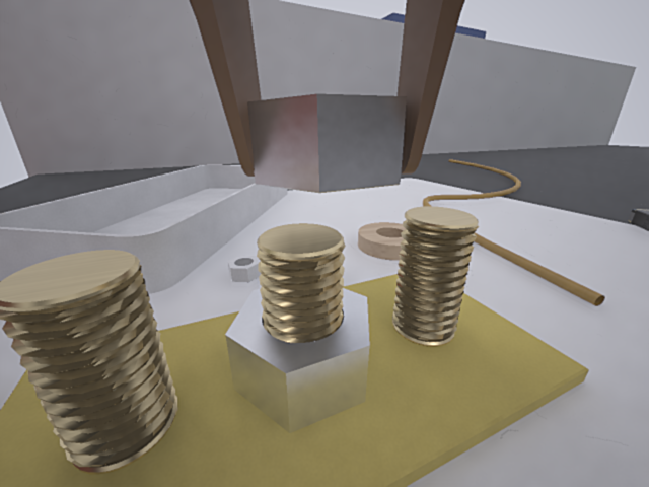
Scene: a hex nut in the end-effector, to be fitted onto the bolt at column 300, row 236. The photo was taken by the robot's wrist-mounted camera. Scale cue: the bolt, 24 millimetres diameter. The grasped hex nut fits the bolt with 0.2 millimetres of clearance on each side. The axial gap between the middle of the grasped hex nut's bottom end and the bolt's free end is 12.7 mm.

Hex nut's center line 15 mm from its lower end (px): (329, 124)
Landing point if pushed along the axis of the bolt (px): (329, 218)
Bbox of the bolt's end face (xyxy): [259, 223, 341, 253]
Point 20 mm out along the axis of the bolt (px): (298, 158)
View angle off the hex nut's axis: 81°
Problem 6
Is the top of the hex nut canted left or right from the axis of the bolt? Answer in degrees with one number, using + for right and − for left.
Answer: -1
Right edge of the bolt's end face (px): (341, 236)
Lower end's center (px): (329, 178)
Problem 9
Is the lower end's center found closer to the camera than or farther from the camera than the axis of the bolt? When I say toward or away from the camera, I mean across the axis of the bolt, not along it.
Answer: Farther
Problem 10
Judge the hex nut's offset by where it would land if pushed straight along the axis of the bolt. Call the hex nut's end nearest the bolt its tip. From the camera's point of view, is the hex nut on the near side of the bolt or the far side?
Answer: The far side.
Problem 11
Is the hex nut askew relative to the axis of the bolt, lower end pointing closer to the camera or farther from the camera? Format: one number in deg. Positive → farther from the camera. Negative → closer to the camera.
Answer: -1
